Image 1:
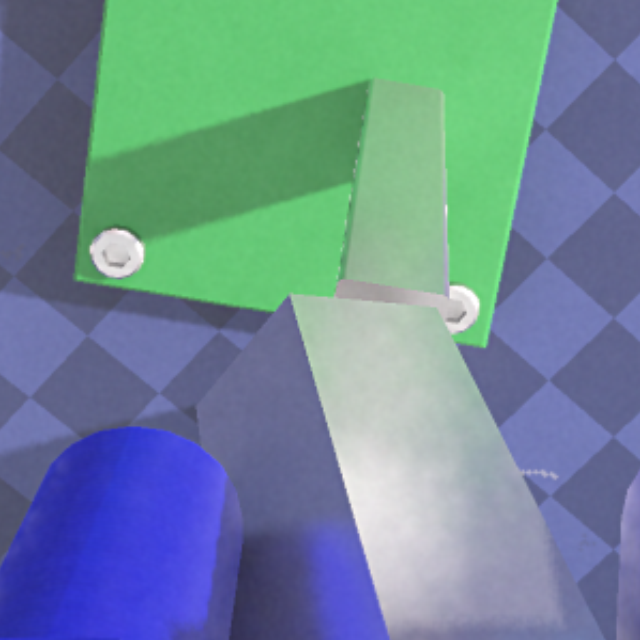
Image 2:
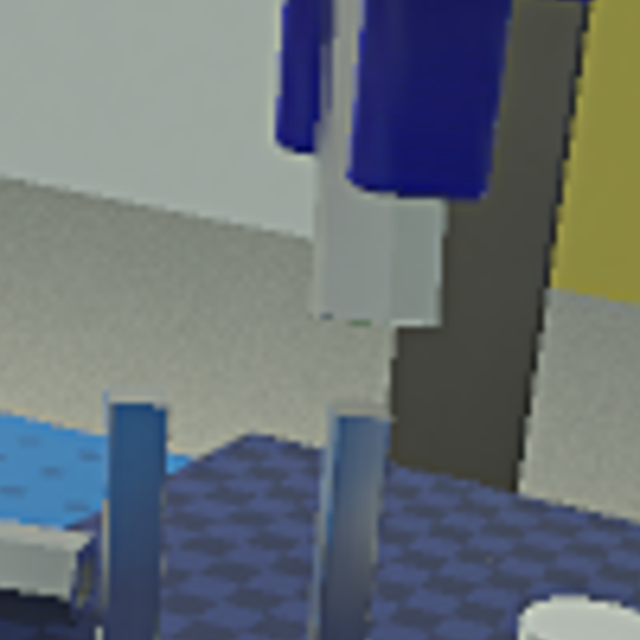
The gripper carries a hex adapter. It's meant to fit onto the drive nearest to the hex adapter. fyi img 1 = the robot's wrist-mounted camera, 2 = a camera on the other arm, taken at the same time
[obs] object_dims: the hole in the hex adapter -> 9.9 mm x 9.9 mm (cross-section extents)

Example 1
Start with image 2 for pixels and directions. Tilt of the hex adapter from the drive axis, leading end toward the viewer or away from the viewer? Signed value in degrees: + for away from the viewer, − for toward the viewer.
-11
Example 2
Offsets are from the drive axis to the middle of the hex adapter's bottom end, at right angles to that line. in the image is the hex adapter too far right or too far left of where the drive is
too far right
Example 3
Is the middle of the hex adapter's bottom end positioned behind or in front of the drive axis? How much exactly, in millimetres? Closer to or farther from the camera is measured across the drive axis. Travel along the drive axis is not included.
2.6 mm in front
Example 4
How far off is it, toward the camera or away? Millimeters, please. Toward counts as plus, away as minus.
+2.6 mm
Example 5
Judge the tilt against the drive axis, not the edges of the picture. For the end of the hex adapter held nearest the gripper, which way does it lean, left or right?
left
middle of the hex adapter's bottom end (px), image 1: (342,415)
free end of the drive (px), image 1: (385,338)
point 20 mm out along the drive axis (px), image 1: (377,445)
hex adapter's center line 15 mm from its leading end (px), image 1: (374,517)
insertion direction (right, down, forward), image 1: [0.00, -0.33, 0.94]
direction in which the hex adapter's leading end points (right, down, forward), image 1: [-0.19, -0.35, 0.92]
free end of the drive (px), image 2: (360,408)
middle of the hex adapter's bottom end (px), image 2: (373,321)
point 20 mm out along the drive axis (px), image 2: (371,290)
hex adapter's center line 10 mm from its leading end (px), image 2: (376,258)
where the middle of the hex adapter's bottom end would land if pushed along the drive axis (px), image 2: (364,413)
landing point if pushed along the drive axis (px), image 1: (352,335)
